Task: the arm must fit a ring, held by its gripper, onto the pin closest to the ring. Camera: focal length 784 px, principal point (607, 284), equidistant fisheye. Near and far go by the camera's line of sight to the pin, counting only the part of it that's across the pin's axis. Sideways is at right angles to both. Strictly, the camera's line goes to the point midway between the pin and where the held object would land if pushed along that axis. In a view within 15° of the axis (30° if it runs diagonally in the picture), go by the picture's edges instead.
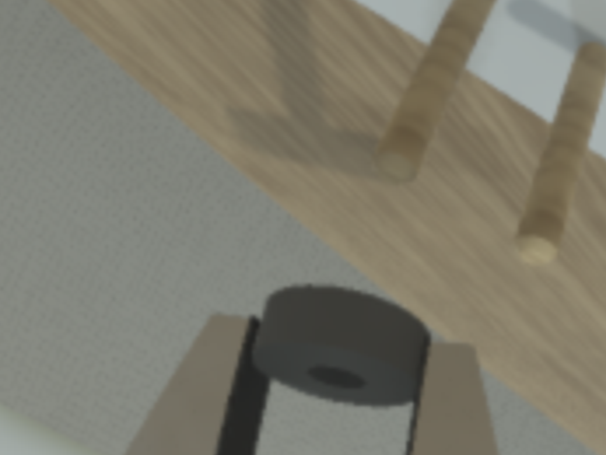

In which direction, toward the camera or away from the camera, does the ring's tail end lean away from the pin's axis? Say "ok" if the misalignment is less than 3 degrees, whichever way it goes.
ok
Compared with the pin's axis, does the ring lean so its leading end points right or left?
Left
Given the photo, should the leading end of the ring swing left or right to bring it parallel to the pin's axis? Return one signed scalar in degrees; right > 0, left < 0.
+8
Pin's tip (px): (390, 176)
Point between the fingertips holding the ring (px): (346, 341)
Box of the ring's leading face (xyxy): [266, 283, 431, 356]
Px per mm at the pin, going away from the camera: 3.1
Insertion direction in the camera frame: [0.20, -0.84, 0.51]
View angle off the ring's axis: 68 degrees
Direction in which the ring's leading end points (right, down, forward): [0.07, -0.89, 0.46]
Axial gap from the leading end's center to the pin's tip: 29.1 mm
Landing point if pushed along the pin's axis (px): (406, 180)
